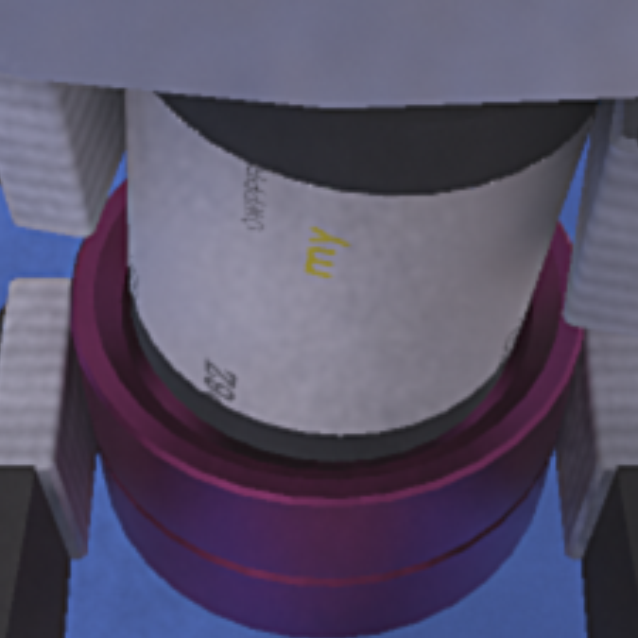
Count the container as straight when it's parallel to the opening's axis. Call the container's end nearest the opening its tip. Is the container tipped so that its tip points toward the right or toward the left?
Its tip points toward the left.
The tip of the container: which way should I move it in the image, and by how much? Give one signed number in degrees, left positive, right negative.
-5°
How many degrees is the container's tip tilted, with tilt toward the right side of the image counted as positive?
-5°
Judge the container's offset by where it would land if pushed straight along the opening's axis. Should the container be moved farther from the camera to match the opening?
Yes
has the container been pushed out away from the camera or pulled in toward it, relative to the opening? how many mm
pulled in toward the camera, 4 mm
